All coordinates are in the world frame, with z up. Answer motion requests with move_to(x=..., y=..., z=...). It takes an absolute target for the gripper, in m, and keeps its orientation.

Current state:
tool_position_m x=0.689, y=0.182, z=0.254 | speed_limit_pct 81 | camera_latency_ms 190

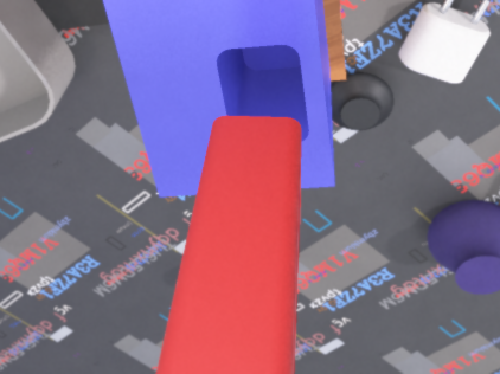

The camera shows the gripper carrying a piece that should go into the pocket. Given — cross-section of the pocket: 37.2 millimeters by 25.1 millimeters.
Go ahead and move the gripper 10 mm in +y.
move_to(x=0.689, y=0.192, z=0.254)
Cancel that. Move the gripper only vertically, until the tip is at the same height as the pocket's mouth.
move_to(x=0.689, y=0.182, z=0.219)
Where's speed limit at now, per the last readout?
81%
